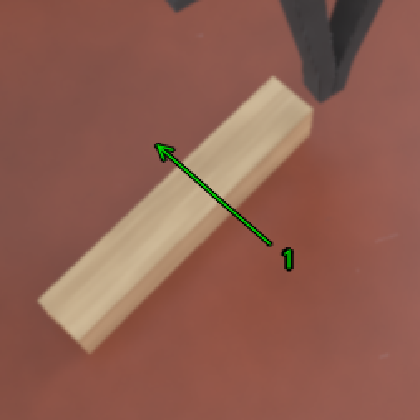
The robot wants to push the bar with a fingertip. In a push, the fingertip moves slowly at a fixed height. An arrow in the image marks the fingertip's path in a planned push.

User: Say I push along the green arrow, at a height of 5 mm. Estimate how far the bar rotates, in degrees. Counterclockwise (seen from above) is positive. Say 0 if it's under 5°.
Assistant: 39
